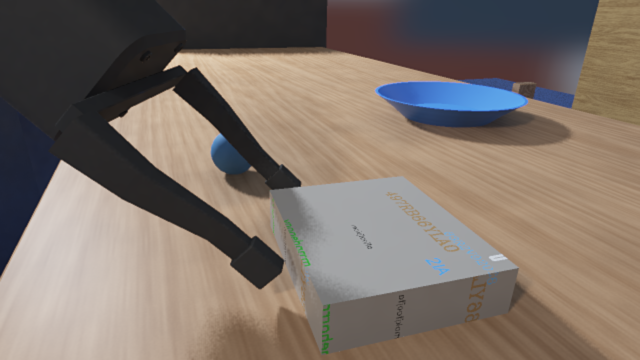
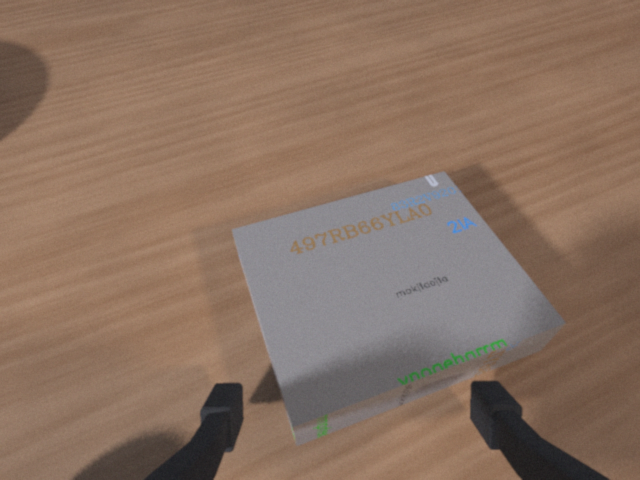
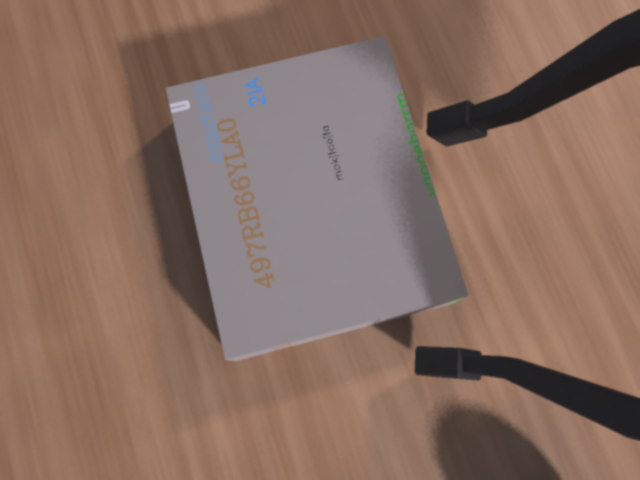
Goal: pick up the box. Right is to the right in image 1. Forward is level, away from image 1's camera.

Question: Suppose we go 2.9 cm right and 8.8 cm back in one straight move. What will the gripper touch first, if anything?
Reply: The box
